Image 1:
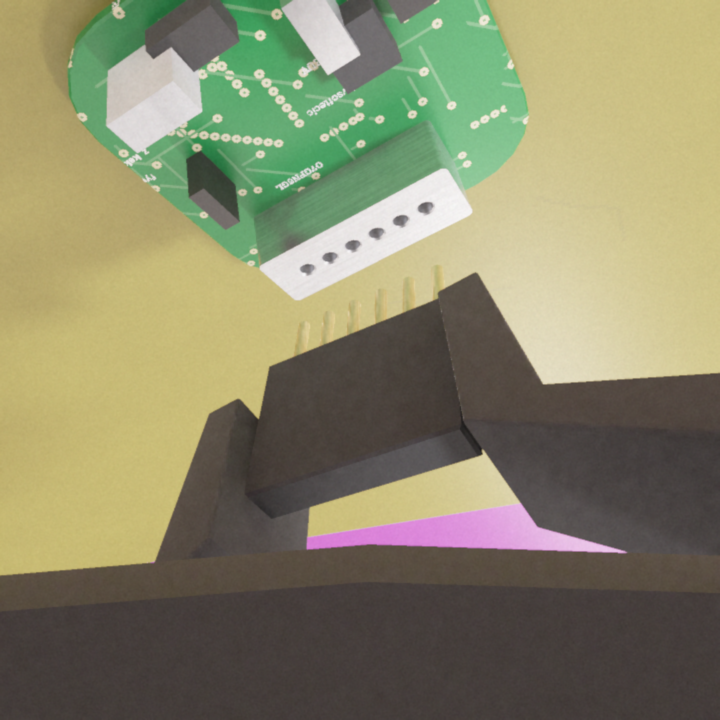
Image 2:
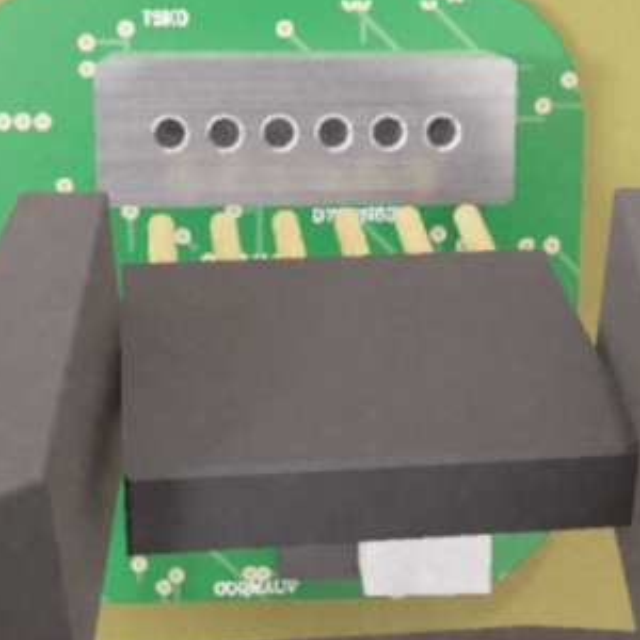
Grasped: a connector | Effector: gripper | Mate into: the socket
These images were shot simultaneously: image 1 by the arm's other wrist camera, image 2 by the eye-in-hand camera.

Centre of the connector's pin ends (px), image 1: (368, 298)
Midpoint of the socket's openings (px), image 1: (364, 240)
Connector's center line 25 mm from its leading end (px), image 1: (358, 472)
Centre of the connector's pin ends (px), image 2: (315, 220)
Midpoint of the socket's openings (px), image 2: (306, 133)
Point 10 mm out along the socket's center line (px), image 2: (313, 152)
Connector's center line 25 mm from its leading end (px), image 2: (385, 495)
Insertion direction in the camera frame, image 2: [-0.05, -0.19, 0.98]
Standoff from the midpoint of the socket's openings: 12 mm
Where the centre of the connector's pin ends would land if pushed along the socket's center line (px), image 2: (306, 189)
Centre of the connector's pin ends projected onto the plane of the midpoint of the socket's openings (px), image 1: (350, 224)
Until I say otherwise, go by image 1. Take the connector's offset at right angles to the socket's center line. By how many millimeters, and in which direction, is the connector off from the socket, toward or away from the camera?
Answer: 3 mm toward the camera
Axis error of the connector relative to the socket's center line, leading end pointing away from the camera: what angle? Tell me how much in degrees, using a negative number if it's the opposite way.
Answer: 16
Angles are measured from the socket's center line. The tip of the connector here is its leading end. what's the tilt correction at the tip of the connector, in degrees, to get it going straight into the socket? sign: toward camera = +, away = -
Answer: +16°
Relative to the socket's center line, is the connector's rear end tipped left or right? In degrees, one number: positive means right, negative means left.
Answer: -10
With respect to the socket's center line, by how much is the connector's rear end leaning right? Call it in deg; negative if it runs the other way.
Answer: -10
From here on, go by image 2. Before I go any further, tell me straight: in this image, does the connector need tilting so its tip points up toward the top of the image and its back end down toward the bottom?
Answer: No
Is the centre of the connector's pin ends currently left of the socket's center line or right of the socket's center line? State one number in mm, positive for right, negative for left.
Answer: 0
